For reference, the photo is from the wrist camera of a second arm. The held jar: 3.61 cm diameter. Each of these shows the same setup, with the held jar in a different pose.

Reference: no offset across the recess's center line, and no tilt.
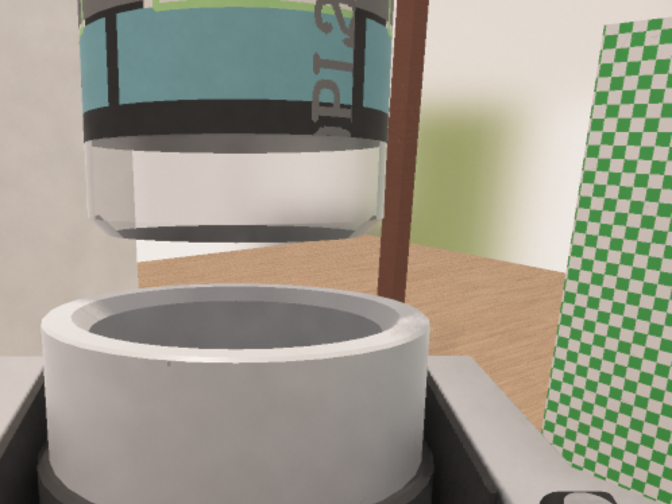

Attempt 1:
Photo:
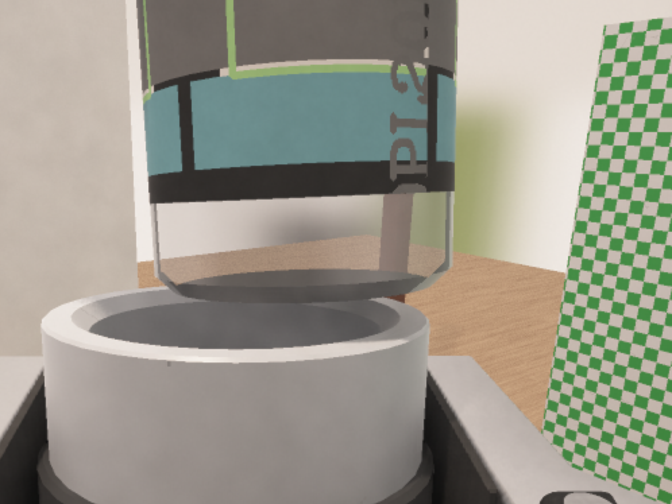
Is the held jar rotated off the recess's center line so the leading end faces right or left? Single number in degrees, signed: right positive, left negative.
2.5

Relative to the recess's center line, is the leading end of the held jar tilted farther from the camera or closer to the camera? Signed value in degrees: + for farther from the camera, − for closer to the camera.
-1.1

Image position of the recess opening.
(235, 310)

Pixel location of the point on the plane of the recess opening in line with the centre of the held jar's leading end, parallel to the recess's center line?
(299, 312)

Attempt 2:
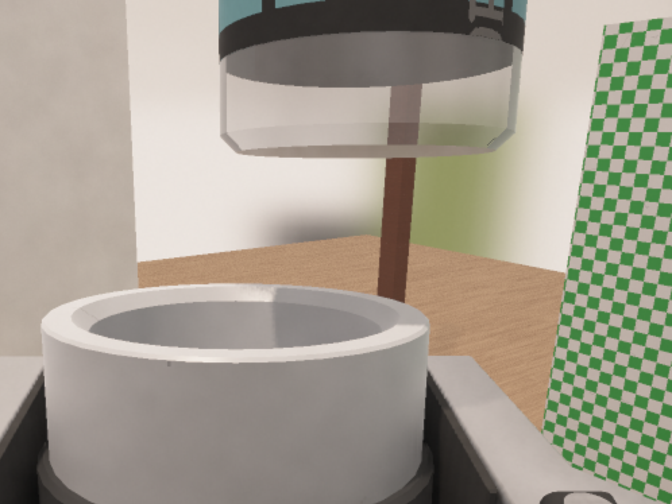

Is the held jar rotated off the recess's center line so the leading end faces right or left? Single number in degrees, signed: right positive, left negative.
0.0

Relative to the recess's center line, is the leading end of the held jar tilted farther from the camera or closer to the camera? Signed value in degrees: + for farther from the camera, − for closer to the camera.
0.0

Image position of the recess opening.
(235, 310)

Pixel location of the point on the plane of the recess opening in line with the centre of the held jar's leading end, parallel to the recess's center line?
(355, 305)

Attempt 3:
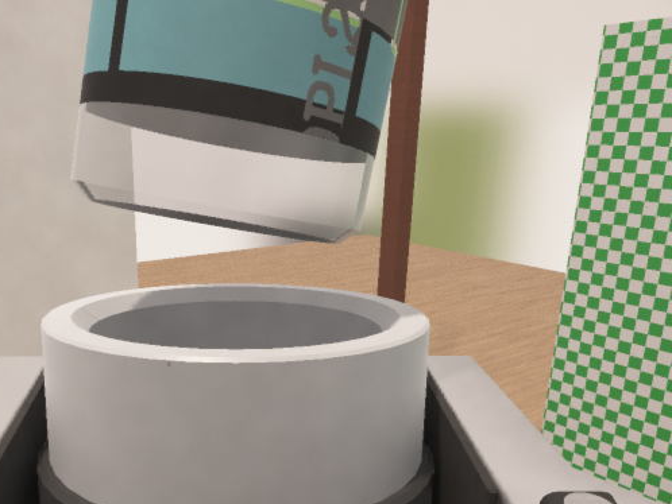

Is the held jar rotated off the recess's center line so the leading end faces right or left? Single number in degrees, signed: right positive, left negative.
-9.8

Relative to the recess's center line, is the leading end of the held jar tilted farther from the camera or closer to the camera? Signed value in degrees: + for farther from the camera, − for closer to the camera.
-1.1

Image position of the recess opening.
(235, 310)

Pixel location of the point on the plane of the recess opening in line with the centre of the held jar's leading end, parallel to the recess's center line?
(215, 308)

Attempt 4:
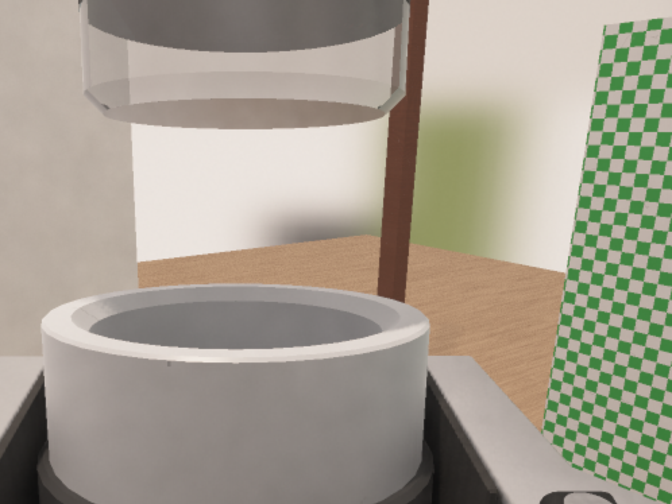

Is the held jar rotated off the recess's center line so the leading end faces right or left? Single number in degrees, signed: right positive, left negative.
0.0

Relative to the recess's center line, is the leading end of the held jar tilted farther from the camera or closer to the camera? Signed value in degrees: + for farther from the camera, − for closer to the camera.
0.0

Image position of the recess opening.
(235, 310)

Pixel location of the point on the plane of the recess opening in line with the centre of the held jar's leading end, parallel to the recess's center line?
(243, 315)

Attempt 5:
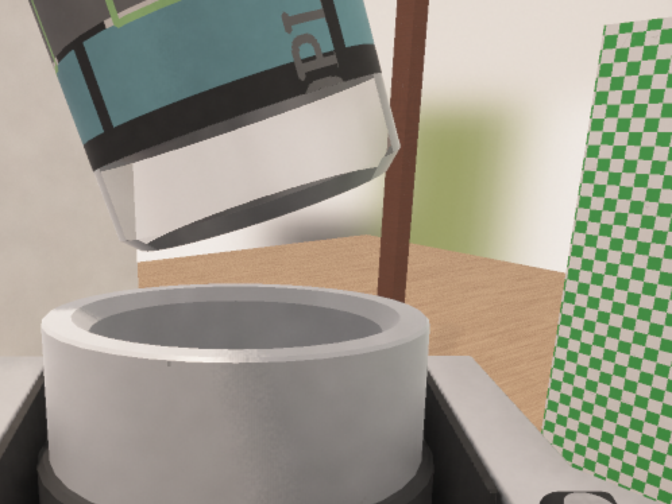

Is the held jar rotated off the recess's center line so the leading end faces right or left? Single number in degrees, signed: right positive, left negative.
18.3

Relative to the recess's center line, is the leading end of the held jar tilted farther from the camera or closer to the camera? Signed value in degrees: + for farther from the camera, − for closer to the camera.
3.4

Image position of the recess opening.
(235, 310)

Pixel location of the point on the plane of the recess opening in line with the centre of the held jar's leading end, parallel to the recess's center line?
(260, 309)
